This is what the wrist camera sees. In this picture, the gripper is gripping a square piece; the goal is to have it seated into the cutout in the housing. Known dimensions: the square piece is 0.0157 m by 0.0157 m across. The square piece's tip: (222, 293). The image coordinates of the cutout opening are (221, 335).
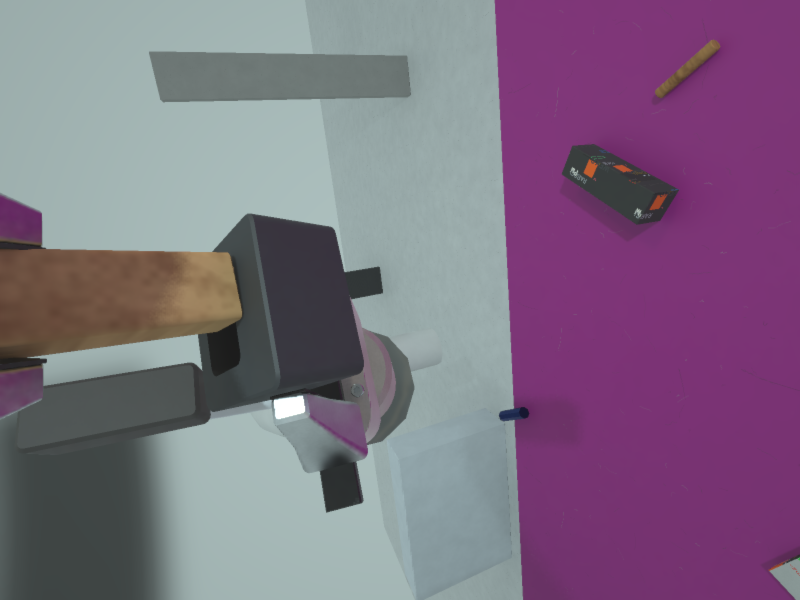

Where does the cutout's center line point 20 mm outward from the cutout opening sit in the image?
(121, 342)
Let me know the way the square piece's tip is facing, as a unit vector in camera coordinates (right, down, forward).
[0.65, -0.08, 0.76]
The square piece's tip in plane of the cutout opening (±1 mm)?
yes
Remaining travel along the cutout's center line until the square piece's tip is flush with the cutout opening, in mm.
0.9 mm
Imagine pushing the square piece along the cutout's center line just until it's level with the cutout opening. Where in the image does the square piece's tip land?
(226, 293)
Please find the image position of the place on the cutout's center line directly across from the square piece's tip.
(217, 335)
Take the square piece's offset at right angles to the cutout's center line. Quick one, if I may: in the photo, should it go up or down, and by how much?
Down, 10.0 mm
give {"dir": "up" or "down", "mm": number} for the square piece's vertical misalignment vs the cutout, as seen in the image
{"dir": "up", "mm": 10.0}
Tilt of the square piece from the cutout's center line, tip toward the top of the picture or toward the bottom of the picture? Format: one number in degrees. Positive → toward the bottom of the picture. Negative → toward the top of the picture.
-4
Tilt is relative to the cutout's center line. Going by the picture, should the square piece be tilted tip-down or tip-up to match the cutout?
tip-down
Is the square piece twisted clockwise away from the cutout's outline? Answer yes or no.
Yes
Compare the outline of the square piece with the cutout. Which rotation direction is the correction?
Counterclockwise
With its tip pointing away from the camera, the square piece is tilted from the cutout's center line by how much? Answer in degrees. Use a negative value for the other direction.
+3
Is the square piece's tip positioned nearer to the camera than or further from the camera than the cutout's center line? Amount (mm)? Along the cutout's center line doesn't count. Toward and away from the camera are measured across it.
nearer, 3.8 mm
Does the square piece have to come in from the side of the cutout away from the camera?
No
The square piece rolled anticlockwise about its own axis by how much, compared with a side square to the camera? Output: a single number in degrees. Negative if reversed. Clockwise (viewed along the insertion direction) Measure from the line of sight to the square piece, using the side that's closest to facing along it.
+15
